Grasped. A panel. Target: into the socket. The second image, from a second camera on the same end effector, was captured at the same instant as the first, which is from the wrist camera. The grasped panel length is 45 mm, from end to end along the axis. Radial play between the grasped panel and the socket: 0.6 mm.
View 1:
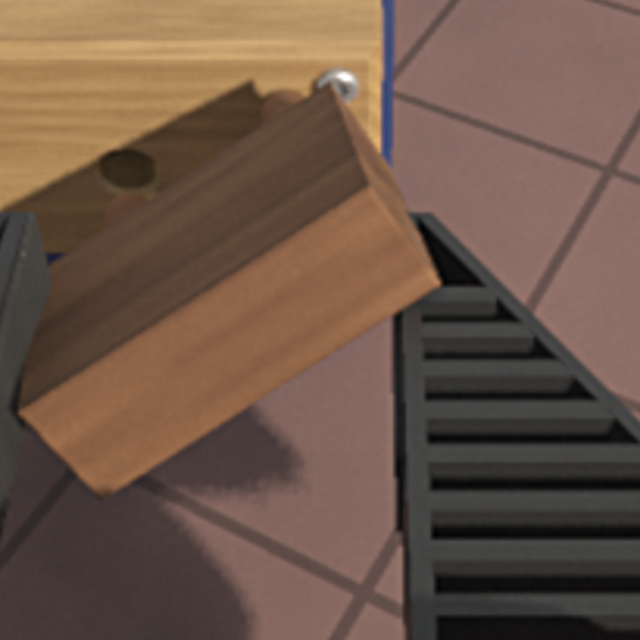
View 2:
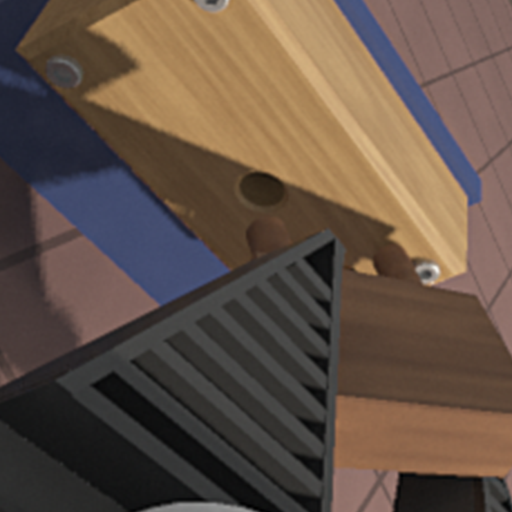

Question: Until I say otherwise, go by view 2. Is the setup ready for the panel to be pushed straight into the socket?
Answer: Not yet. Tilt the panel's back end 21° left and 7° farther from the camera, pivoting on its leading end. Twist it 31° clockwise, as seen from its back end. Shift the panel 5 mm left and 5 mm farther from the camera. Then guide it straight in.

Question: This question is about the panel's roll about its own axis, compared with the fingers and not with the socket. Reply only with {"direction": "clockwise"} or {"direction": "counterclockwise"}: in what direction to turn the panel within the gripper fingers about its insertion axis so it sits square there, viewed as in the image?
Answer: {"direction": "clockwise"}

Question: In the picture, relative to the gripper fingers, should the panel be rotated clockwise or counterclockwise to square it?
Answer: It should be rotated clockwise.
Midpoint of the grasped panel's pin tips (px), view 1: (208,163)
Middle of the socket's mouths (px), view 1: (216,173)
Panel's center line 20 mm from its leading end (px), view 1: (216,233)
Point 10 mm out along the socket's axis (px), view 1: (210,228)
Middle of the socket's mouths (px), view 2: (302,238)
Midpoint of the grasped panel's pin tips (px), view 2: (329,243)
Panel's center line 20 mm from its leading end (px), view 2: (363,321)
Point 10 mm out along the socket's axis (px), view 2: (294,278)
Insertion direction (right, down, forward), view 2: [0.00, -0.69, 0.73]
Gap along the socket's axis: 5 mm
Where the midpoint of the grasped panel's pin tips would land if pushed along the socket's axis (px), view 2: (332,225)
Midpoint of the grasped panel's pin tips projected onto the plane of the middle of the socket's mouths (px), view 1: (211,137)

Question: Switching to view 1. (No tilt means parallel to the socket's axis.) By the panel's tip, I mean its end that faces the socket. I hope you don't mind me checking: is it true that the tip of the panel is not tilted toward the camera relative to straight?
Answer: Yes

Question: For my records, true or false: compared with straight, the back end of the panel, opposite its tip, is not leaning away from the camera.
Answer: True
